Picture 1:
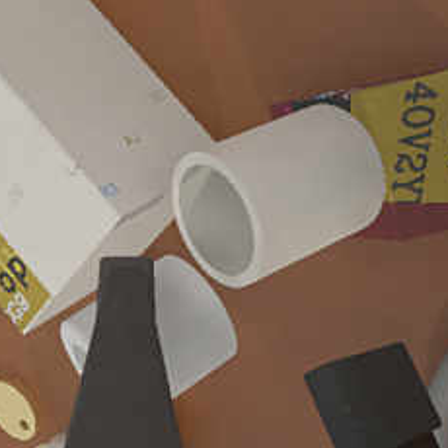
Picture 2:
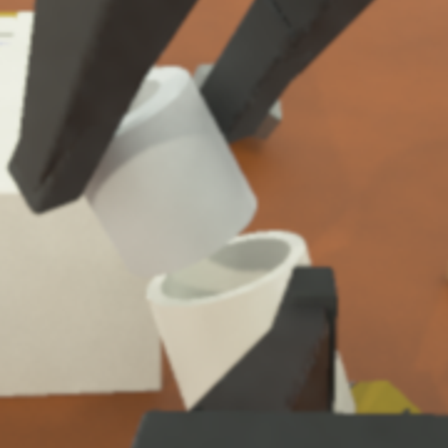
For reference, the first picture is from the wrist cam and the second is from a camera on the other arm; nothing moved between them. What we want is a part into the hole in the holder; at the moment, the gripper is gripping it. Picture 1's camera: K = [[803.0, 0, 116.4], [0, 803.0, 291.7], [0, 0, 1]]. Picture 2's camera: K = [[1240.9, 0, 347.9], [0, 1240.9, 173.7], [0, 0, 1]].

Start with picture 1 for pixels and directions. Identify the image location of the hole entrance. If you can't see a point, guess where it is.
(214, 221)

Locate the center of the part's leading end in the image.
(197, 306)

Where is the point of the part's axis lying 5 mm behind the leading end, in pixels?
(174, 322)

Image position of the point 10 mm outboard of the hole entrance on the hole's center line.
(169, 241)

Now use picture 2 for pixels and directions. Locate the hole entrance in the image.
(225, 267)

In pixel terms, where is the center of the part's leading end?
(191, 232)

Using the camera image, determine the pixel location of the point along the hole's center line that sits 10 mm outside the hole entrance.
(206, 208)

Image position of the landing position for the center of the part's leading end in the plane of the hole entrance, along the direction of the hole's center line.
(214, 300)

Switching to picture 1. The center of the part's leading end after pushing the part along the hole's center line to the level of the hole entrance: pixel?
(245, 282)

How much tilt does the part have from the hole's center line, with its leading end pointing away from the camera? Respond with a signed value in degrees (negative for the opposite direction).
-8

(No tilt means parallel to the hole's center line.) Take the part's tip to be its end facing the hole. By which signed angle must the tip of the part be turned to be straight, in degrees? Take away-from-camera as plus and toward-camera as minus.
+8°

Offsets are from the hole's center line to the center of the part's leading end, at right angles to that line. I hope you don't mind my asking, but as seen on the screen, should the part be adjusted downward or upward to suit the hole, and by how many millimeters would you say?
Upward, 12.3 mm

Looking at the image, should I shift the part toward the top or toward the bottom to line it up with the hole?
Shift it toward the top of the image.

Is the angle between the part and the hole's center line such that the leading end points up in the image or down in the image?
Up

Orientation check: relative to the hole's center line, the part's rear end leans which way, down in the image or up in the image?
Down

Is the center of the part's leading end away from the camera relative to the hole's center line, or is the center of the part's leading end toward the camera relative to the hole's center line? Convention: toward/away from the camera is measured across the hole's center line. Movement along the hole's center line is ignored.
Toward

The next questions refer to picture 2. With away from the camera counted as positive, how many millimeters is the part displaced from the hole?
-11.9 mm

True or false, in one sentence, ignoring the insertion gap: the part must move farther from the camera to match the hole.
True, it must move farther from the camera.
